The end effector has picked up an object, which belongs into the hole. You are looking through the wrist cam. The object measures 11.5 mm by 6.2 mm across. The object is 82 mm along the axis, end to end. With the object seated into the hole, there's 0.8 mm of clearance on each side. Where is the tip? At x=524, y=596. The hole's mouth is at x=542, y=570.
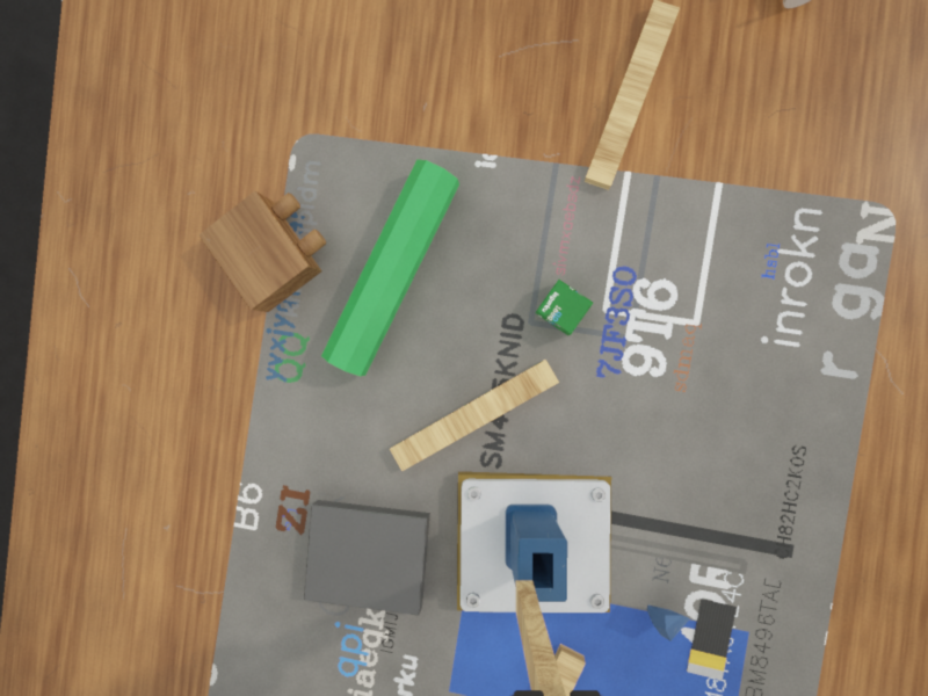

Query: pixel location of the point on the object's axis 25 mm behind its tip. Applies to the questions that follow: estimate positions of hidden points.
x=532, y=631
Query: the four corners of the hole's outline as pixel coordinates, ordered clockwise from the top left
x=532, y=552, x=553, y=553, x=553, y=588, x=532, y=588
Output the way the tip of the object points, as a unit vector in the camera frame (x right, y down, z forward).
[0.00, 0.00, 1.00]
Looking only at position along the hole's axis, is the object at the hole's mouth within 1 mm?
Yes
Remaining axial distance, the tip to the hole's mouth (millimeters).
0 mm
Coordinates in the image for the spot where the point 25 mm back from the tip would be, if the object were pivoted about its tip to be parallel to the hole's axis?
x=532, y=631
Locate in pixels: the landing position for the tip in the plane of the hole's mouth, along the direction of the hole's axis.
x=524, y=595
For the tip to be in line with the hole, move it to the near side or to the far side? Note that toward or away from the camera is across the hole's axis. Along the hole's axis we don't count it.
Near side
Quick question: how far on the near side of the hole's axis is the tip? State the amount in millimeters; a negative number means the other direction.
-7
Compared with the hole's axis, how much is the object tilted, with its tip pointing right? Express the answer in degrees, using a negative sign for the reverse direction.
0.0
